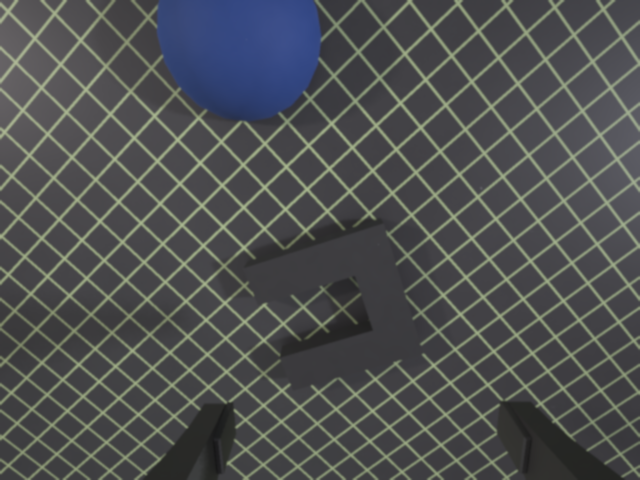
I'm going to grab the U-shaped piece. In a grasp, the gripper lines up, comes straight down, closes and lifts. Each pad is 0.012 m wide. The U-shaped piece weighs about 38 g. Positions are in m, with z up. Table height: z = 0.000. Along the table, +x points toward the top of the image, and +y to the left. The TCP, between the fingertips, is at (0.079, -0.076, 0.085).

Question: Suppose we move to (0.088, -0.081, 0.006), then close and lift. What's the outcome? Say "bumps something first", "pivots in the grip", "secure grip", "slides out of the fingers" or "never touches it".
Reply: bumps something first

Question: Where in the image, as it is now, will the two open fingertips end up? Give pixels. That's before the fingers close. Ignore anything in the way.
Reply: (282, 293) and (444, 291)

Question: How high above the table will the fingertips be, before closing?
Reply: 0.006 m
